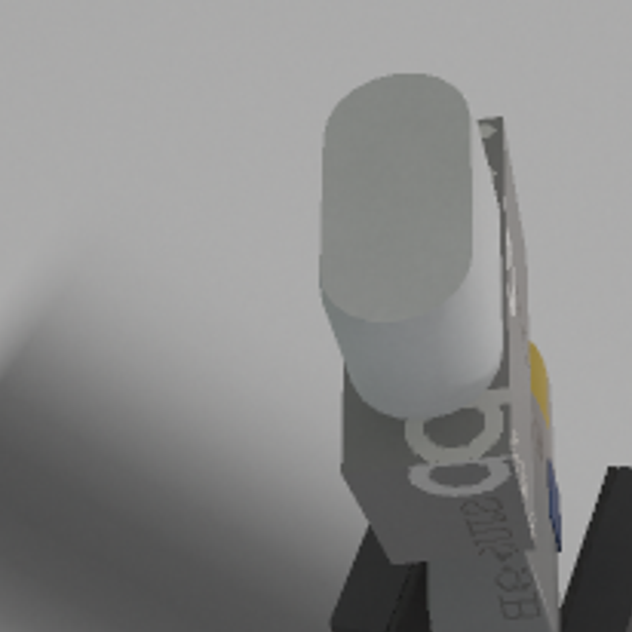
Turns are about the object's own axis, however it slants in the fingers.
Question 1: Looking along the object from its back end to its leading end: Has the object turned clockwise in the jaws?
Yes
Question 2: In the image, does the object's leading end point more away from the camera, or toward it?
Toward
